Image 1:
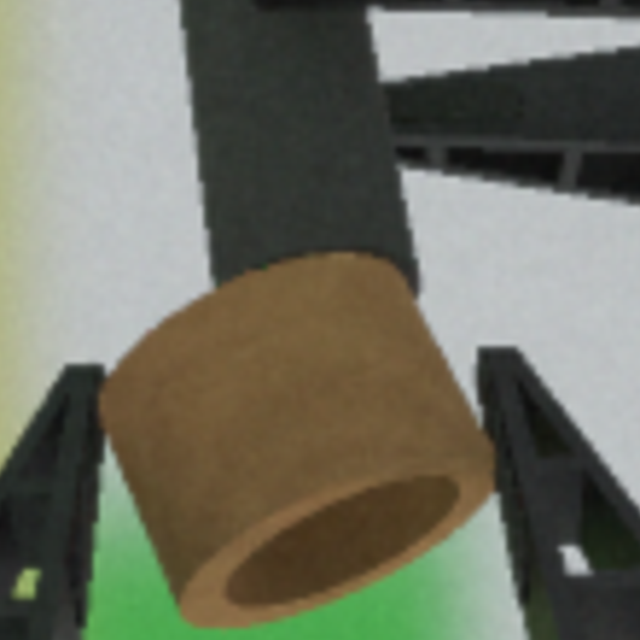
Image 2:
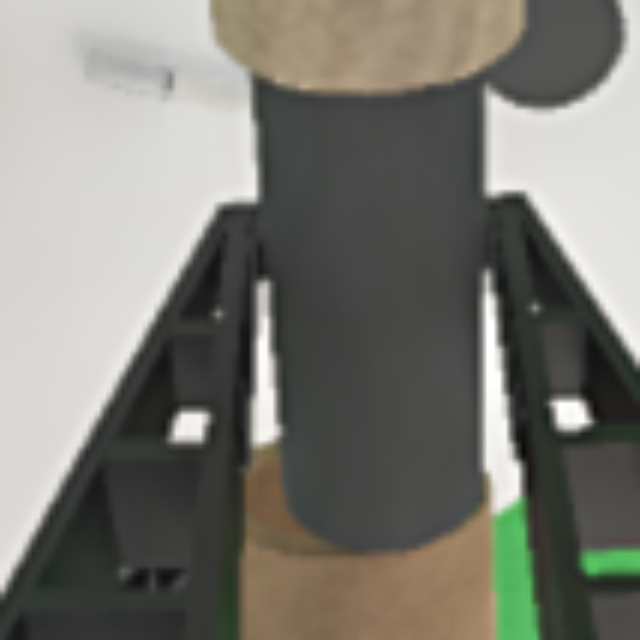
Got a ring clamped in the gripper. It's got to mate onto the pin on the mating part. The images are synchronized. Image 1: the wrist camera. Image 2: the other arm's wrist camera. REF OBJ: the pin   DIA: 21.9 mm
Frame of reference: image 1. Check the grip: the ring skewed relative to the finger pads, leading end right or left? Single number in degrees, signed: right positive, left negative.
-21
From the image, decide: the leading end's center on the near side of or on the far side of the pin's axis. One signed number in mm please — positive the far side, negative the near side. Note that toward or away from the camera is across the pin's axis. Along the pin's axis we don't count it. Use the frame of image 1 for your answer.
-4.6
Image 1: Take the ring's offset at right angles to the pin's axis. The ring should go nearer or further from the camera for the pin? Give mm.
Further, 4.6 mm.
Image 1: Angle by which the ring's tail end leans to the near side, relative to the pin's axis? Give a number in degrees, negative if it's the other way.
-1
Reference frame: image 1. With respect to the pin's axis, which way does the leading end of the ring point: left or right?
Left
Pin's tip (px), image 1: [319, 300]
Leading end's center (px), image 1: [254, 354]
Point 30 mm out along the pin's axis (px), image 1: [363, 572]
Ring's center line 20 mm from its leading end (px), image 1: [336, 528]
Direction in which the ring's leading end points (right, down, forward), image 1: [-0.42, -0.80, 0.43]
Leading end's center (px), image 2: [346, 487]
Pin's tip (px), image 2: [382, 482]
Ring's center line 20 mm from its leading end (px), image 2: [355, 634]
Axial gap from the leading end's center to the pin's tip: 7.4 mm
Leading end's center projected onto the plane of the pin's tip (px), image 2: [343, 438]
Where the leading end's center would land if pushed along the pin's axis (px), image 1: [245, 290]
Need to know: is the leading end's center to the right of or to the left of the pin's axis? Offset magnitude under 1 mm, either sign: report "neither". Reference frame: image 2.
Left
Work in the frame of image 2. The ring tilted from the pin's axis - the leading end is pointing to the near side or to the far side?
Far side
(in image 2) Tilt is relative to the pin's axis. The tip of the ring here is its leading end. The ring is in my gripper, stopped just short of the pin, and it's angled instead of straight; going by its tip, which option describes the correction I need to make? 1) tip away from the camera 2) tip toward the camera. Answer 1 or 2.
2
